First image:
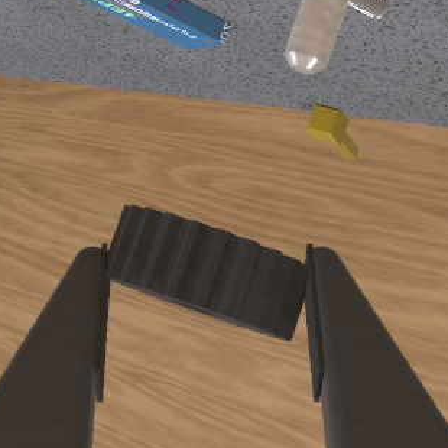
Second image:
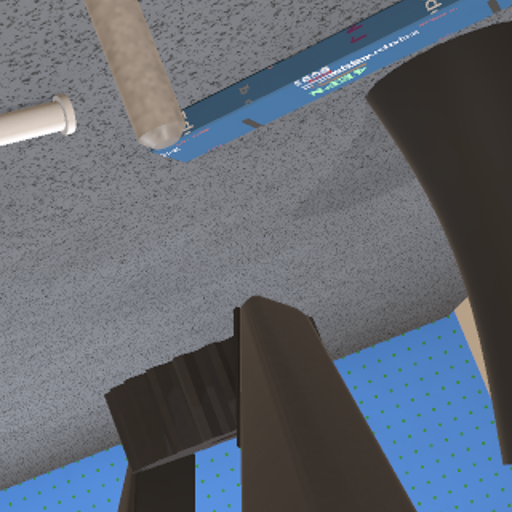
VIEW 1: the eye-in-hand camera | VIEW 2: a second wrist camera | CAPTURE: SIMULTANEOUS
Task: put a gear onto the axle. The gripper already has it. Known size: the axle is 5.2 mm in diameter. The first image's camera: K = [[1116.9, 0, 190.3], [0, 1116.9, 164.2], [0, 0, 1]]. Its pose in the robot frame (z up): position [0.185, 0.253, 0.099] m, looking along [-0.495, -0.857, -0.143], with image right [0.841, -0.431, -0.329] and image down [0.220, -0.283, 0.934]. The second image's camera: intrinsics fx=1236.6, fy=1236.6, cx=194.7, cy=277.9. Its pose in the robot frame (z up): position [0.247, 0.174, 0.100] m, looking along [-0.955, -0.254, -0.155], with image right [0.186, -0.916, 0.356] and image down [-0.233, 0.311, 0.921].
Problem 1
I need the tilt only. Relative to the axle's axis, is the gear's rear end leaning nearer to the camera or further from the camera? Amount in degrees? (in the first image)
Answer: 0 degrees

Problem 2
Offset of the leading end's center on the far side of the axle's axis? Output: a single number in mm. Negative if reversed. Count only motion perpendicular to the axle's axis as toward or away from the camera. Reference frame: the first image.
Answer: -2.6

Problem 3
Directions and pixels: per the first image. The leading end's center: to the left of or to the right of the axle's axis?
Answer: left

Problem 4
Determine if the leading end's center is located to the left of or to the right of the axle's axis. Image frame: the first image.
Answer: left
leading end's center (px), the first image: (218,238)
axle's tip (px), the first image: (301,70)
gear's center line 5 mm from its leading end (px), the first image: (203,282)
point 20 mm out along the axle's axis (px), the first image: (245,234)
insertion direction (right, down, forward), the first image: [0.33, -0.93, 0.14]
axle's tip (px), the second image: (166,143)
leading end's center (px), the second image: (208,357)
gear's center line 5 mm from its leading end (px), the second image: (226,404)
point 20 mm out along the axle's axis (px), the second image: (237,327)
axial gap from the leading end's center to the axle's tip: 21.7 mm
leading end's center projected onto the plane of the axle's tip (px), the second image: (131,157)
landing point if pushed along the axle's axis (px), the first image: (281,56)

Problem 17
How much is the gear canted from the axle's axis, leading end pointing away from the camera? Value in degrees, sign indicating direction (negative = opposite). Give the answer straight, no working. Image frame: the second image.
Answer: 0
